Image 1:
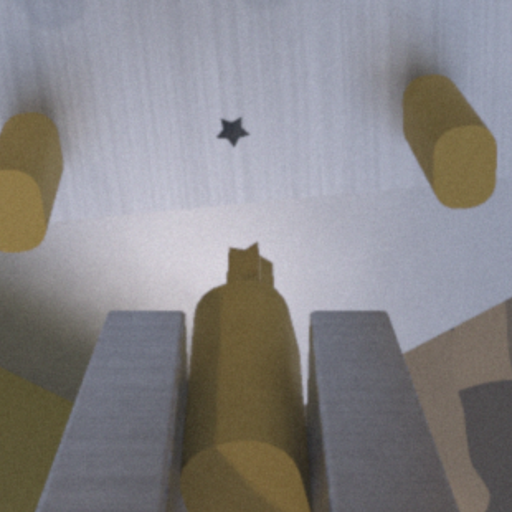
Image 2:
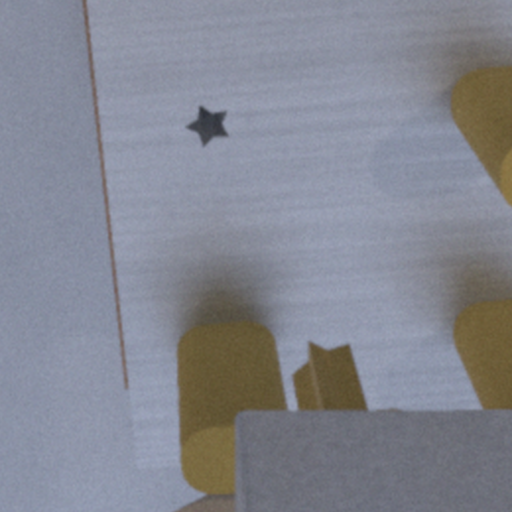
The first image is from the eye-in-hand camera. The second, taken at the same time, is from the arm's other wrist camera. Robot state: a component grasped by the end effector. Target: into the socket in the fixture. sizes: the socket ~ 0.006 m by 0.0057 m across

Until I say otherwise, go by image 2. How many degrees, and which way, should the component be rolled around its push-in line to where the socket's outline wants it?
9° clockwise.

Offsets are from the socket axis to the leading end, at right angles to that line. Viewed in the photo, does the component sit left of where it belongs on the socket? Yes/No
No
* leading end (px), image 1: (247, 260)
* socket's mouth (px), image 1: (232, 131)
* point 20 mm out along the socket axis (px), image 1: (238, 183)
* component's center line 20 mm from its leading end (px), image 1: (247, 372)
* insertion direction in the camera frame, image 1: [-0.06, -0.38, 0.92]
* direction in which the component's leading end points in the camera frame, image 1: [0.00, -0.40, 0.92]
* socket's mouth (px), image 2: (208, 125)
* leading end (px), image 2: (325, 366)
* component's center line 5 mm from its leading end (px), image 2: (333, 399)
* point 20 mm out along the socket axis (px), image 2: (217, 193)
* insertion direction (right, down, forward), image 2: [-0.02, -0.30, 0.96]
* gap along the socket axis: 54.4 mm
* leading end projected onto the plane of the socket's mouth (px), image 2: (264, 119)
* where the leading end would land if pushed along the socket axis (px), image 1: (228, 91)

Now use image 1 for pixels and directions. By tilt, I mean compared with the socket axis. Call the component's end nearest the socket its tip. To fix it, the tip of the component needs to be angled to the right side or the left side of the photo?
It needs to be angled to the left side.

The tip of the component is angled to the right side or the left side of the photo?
It is angled to the right side.
